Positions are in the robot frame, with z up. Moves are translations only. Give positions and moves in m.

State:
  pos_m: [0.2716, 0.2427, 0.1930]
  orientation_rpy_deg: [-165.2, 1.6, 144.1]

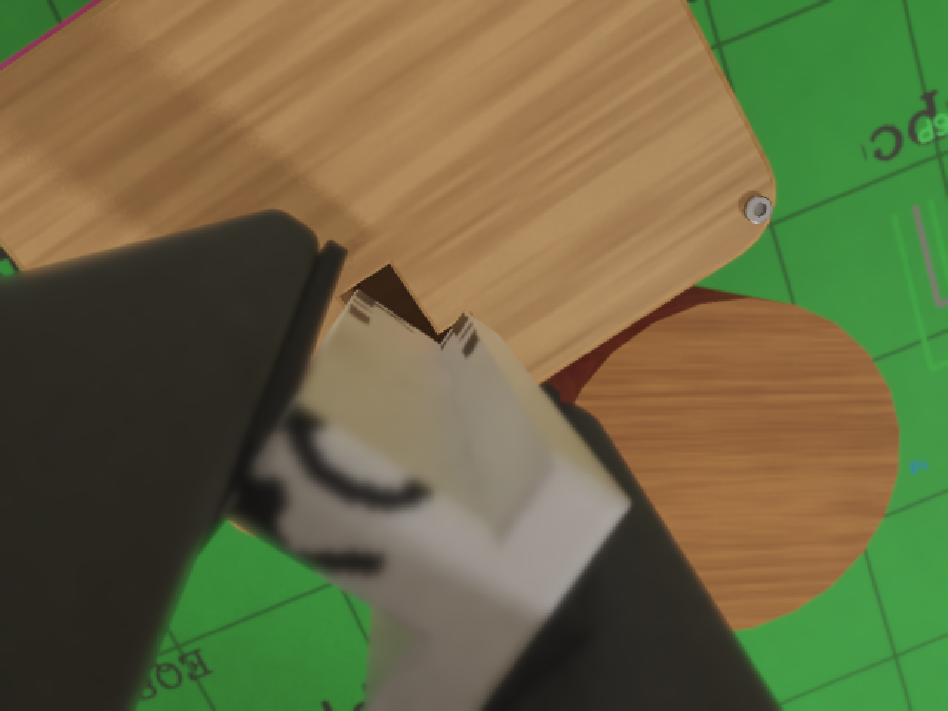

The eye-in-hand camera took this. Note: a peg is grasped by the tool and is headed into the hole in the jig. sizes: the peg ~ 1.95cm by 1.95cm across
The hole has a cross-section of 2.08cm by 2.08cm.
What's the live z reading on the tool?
0.1930 m
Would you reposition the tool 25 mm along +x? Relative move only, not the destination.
[0.0250, 0.0000, 0.0000]
